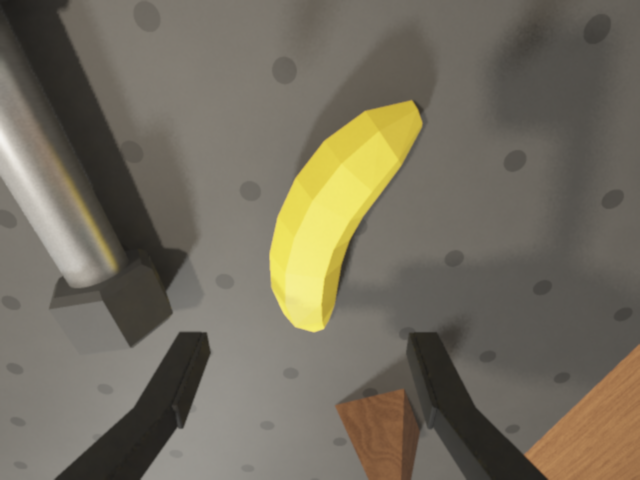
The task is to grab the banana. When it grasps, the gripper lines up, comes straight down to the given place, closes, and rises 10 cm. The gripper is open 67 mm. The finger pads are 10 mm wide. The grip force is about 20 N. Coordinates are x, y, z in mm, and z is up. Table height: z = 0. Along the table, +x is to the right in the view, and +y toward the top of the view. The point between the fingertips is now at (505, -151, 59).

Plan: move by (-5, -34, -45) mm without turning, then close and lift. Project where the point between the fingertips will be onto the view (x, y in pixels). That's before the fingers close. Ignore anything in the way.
(301, 328)

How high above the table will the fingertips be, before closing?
14 mm

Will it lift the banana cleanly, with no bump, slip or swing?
No.

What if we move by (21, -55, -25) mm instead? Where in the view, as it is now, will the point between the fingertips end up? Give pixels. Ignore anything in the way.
(355, 391)

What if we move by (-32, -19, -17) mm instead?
(230, 347)

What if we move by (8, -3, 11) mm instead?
(333, 373)

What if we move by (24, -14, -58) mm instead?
(360, 280)
